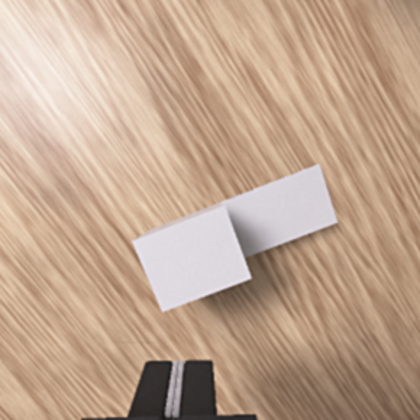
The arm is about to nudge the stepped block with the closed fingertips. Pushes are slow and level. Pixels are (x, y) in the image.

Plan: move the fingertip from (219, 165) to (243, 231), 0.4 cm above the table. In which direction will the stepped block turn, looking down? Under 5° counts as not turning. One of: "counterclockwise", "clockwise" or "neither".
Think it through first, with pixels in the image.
In the image, it goes mostly down.
The center of mass is at (210, 242). Projected to the push's height, it's at (209, 238).
The push's line passes right of the center of mass.
Pushing down, right of the center of mass, turns it clockwise.
Answer: clockwise
